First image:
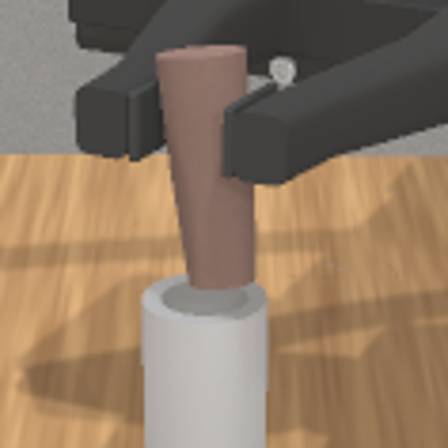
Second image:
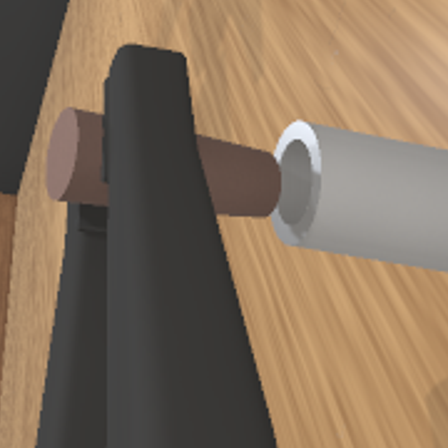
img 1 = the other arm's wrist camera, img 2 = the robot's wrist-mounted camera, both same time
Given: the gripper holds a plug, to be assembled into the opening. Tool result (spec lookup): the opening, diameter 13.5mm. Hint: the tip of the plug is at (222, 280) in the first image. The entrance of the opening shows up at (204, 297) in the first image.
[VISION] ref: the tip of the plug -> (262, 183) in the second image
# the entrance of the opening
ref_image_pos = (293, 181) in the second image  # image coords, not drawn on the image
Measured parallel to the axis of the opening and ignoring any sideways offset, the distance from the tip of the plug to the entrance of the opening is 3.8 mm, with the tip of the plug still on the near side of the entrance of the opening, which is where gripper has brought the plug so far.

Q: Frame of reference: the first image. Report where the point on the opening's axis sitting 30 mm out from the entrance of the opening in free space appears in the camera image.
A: (203, 116)
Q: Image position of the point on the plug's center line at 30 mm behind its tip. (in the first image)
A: (204, 89)
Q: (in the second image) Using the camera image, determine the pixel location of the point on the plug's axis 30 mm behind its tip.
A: (96, 158)
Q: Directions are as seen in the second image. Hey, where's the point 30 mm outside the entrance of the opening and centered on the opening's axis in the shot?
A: (115, 148)
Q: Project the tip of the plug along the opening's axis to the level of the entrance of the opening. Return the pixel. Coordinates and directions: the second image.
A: (284, 187)
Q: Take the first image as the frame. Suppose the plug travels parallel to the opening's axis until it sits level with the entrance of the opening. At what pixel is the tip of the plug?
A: (222, 302)
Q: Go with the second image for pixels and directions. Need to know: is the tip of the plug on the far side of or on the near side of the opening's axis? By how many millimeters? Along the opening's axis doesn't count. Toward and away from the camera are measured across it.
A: Far side, 3.3 mm
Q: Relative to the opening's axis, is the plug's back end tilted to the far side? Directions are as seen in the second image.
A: No
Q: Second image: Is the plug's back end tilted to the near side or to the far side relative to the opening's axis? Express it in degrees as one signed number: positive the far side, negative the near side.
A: -11
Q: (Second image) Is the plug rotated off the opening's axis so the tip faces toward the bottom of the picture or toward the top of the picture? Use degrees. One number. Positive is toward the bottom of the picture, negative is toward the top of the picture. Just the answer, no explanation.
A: -1
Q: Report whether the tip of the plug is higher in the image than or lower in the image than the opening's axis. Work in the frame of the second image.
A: Lower
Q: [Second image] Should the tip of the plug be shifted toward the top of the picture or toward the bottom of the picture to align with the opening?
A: Up
